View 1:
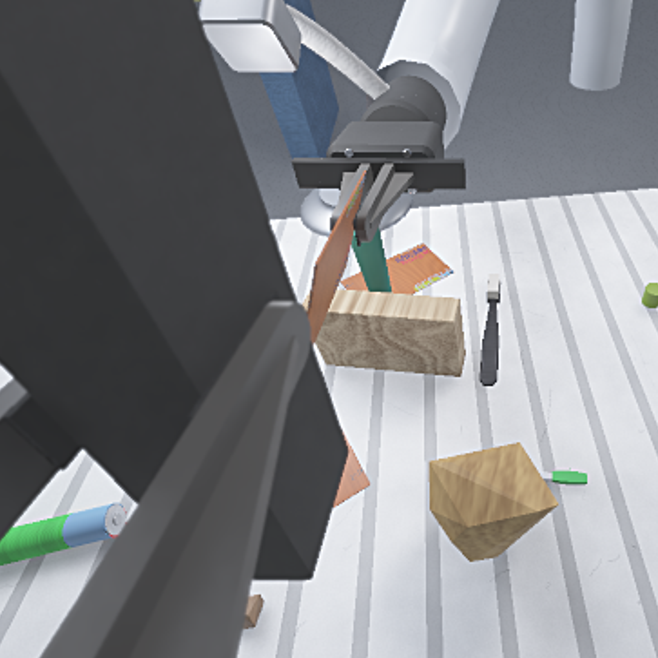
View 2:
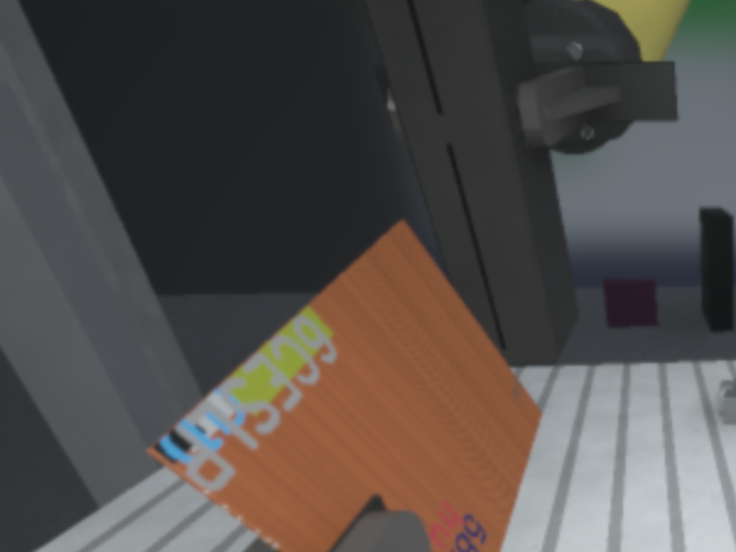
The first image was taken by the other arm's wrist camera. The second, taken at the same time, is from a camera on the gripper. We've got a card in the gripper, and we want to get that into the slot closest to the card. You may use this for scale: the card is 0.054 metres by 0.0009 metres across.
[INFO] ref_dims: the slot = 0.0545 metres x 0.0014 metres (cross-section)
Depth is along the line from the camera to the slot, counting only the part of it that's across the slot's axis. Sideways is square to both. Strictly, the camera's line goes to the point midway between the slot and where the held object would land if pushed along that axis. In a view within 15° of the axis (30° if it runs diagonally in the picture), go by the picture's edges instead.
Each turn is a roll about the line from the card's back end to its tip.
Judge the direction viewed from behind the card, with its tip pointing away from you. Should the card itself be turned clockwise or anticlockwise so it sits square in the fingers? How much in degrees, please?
Clockwise, 20 degrees

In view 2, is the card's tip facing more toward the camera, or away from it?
Away

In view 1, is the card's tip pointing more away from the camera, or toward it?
Toward
